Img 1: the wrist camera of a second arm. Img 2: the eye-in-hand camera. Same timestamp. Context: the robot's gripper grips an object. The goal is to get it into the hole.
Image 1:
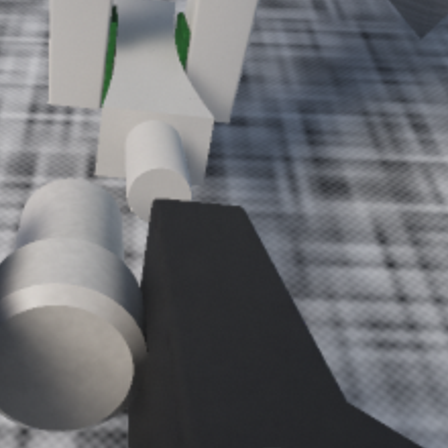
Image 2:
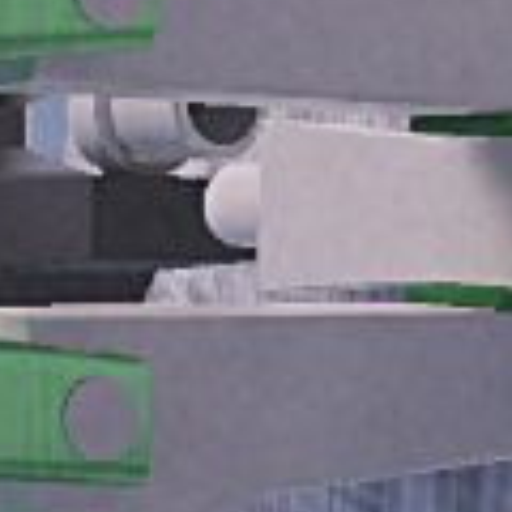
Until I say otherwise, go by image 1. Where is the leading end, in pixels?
(159, 196)
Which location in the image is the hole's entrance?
(72, 223)
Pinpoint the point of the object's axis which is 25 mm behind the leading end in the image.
(149, 115)
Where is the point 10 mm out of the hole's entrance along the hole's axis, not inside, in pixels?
(76, 184)
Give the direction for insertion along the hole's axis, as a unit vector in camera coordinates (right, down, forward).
[0.01, 0.37, -0.93]
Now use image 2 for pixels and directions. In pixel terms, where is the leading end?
(238, 205)
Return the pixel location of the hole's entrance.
(223, 103)
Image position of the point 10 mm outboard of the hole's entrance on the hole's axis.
(274, 100)
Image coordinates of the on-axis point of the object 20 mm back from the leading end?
(343, 207)
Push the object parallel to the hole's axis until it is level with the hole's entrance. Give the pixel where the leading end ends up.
(208, 204)
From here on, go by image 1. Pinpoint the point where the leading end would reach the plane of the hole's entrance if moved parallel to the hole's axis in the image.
(163, 221)
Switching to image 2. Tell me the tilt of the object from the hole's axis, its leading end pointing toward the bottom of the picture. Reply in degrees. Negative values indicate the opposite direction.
0
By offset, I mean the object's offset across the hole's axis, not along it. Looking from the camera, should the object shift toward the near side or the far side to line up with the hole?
Far side
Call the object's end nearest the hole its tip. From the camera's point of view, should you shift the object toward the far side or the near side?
The far side
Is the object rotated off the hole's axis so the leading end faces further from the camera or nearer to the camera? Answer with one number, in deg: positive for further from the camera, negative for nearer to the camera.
2
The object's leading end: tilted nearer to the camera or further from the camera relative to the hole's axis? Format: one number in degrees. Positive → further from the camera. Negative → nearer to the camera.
2
